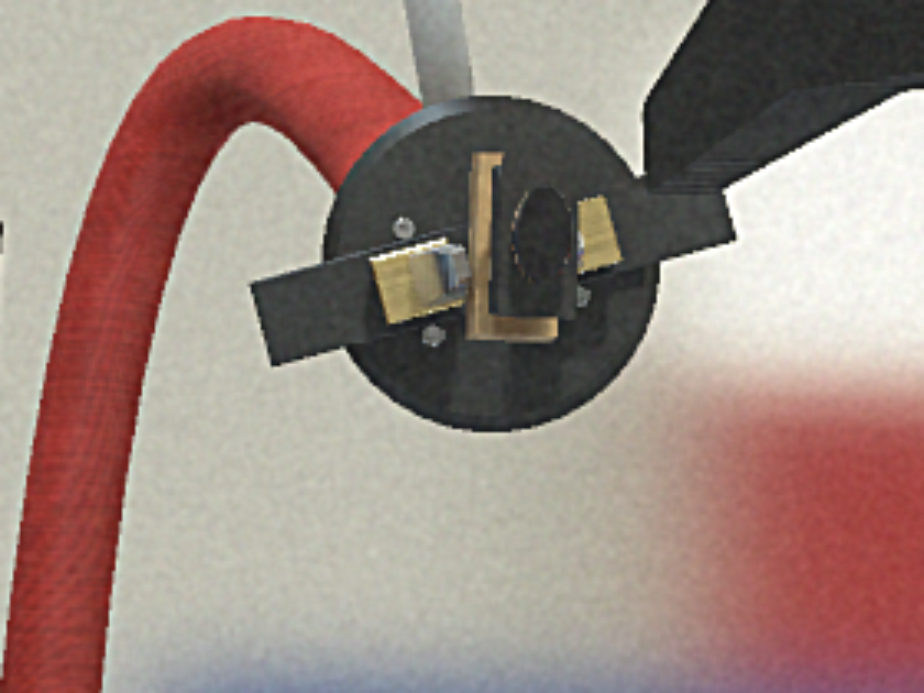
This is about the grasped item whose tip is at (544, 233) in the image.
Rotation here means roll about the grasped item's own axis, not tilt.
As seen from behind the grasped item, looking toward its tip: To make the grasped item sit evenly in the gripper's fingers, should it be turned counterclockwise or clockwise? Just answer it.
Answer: clockwise
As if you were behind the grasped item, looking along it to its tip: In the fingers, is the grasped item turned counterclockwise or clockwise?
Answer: counterclockwise
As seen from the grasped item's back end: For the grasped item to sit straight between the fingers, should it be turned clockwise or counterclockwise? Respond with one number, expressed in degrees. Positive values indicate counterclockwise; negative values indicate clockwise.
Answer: -17
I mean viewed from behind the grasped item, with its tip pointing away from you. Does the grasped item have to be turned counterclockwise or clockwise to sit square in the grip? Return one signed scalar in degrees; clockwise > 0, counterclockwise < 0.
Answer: +17
